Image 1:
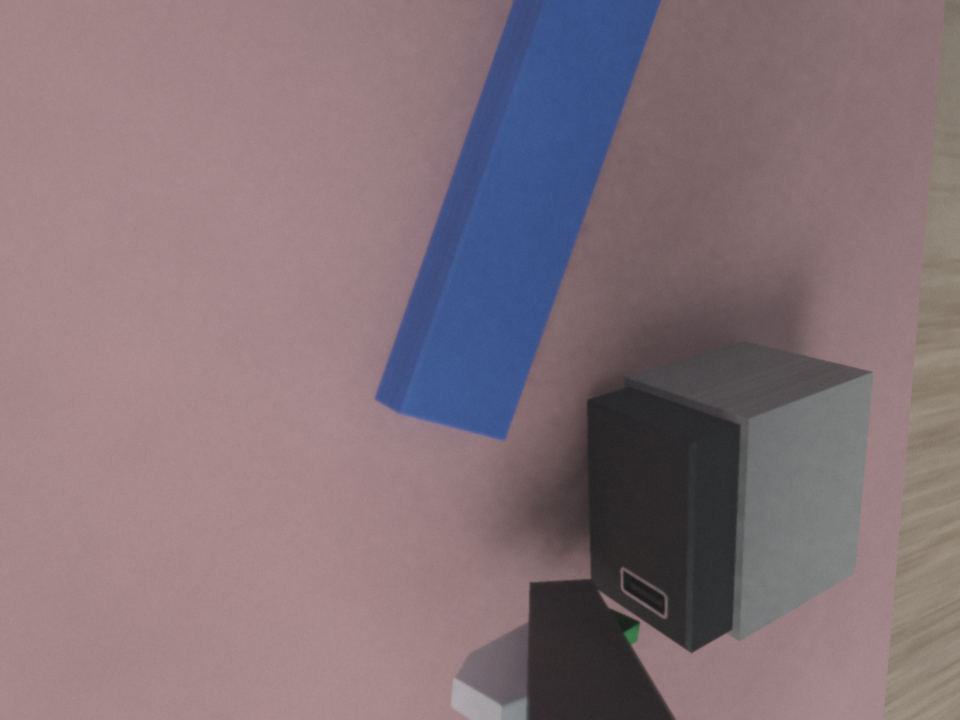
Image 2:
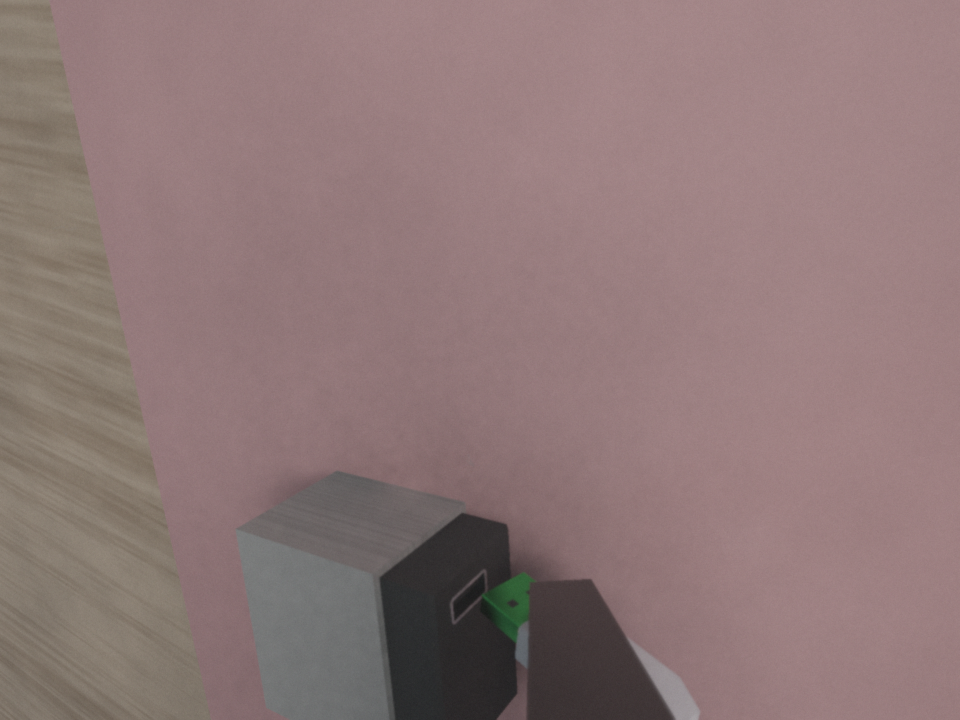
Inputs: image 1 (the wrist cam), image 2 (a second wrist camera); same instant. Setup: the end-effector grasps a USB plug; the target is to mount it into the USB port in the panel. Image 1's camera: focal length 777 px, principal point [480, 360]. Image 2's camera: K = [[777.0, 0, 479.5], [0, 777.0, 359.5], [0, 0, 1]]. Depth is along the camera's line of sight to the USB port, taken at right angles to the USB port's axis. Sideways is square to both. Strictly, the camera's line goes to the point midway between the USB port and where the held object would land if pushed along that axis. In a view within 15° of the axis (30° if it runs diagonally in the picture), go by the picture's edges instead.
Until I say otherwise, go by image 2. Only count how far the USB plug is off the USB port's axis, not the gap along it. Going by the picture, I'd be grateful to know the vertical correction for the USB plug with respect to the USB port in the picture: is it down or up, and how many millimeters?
Down, 2.9 mm
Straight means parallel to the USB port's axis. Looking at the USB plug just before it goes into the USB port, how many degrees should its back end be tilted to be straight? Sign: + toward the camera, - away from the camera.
-6°
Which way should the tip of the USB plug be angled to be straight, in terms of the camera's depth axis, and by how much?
Toward the camera, 6°
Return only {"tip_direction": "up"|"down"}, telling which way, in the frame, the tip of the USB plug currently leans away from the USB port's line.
{"tip_direction": "up"}
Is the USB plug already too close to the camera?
Yes
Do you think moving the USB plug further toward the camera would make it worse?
Yes
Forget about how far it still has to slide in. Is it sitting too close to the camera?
Yes
